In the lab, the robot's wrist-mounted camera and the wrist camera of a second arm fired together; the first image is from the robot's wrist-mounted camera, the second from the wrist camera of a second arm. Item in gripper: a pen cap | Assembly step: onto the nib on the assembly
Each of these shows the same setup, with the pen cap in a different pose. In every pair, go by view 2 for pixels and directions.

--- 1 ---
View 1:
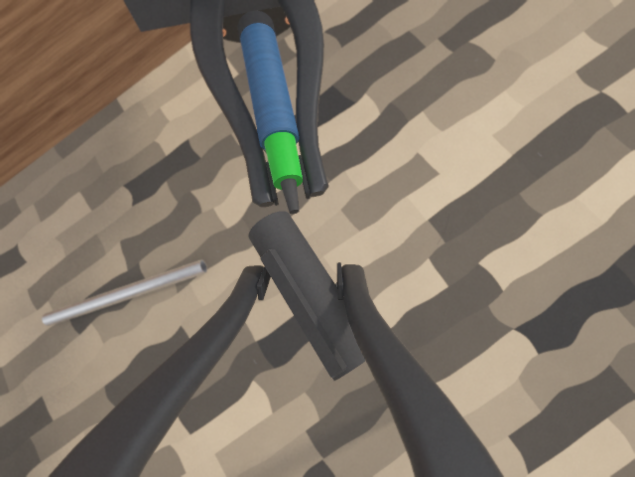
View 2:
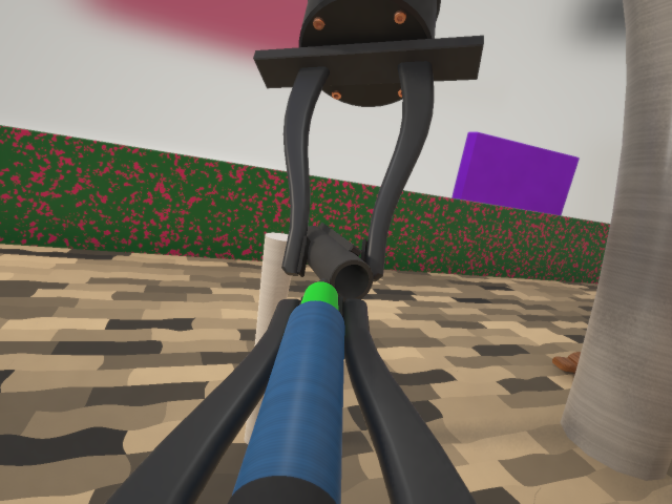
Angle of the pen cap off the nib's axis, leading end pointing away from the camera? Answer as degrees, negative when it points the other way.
-2
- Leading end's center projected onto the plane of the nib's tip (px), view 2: (352,284)
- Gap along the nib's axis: 2.6 mm

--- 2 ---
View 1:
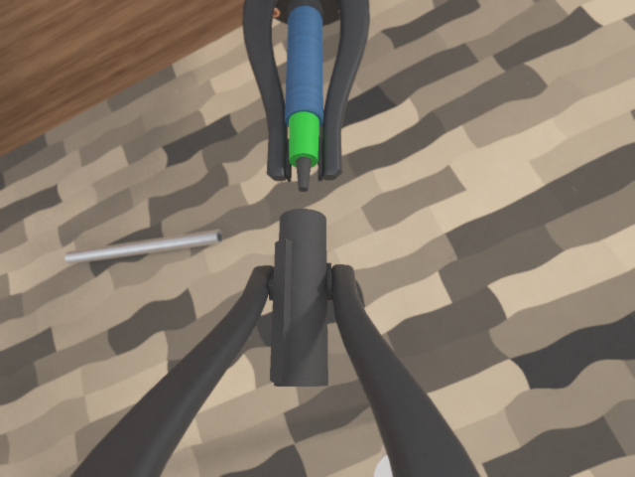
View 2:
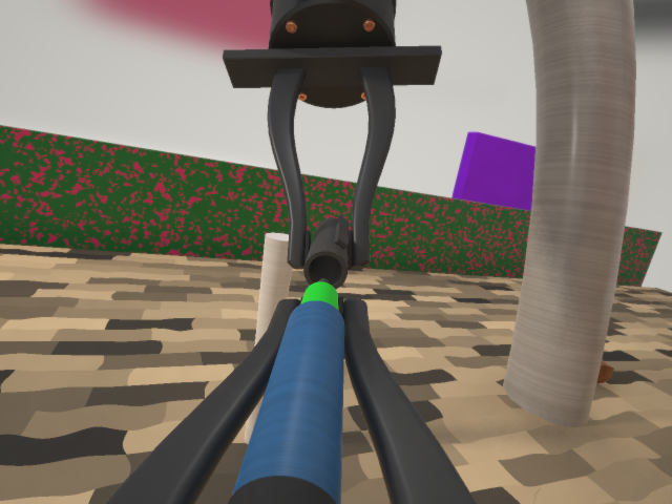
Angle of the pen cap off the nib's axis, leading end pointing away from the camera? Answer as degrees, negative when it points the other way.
0
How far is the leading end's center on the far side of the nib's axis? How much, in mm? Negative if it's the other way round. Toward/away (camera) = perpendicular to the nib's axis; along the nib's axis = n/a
0.0
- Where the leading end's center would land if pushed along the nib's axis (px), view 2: (323,283)
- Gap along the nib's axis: 10.2 mm

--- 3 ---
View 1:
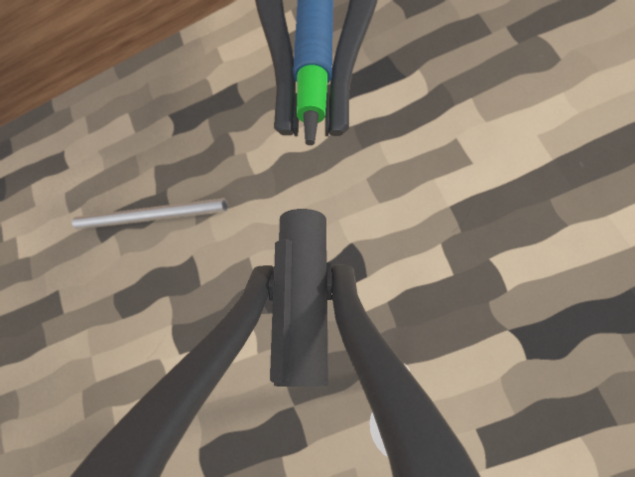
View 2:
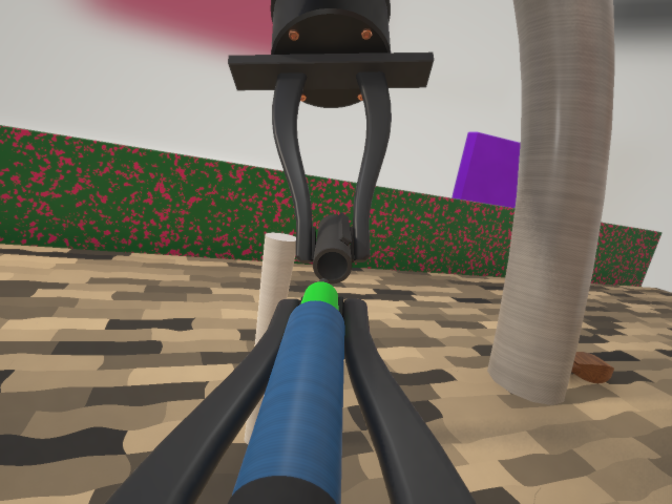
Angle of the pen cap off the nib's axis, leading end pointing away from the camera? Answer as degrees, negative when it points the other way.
2
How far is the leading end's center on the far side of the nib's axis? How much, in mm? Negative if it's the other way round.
3.2
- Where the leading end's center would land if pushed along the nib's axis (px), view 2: (328,293)
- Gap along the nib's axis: 25.2 mm
